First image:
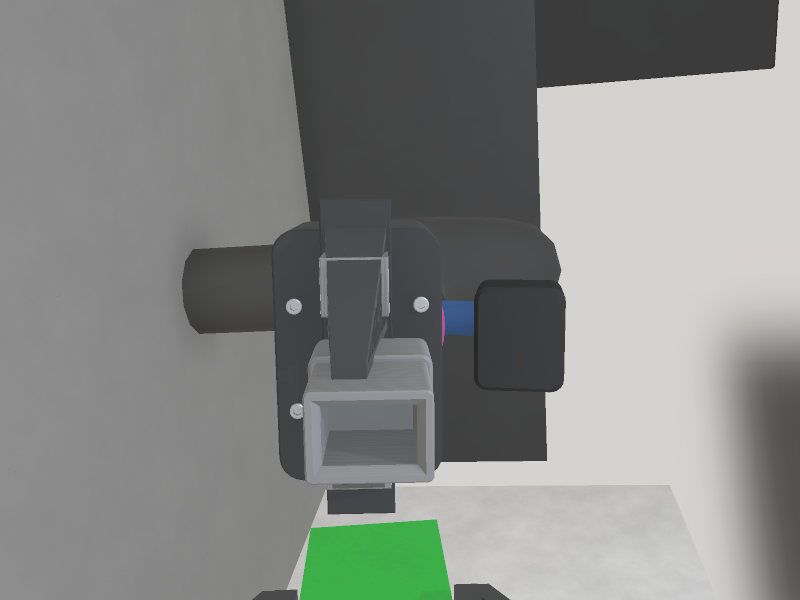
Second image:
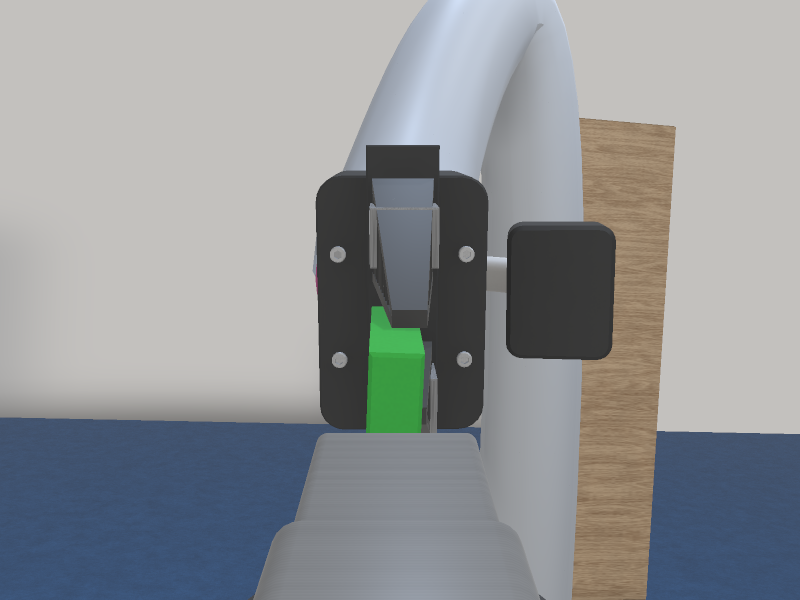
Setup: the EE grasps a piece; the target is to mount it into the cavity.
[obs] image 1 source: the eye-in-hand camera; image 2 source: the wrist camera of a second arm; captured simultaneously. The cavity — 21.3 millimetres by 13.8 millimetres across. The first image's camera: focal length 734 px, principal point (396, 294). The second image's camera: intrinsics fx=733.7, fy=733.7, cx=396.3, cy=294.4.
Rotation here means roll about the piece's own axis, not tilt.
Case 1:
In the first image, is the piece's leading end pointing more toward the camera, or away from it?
away

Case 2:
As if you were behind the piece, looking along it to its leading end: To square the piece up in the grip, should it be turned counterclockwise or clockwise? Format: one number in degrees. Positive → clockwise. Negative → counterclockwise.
2.3

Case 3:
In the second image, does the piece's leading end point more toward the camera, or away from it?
toward
